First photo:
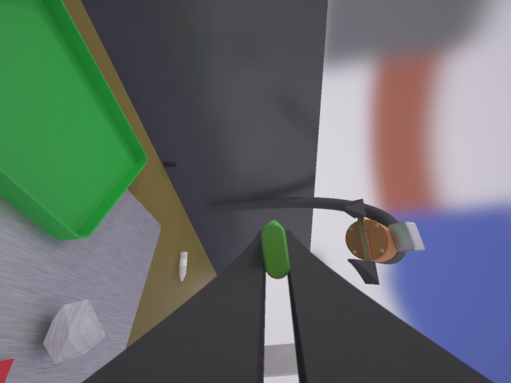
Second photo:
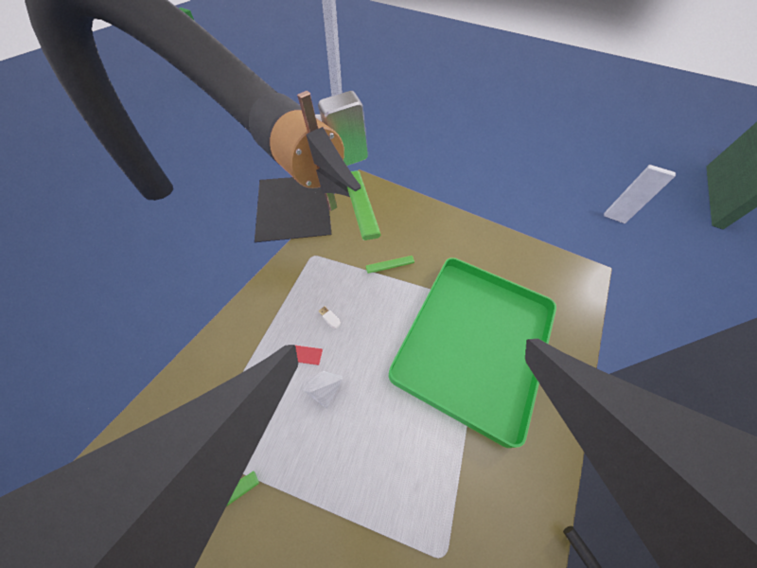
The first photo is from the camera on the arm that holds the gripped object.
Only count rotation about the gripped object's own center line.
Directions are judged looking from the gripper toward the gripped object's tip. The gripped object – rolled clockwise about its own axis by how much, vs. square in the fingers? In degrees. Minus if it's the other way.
-5
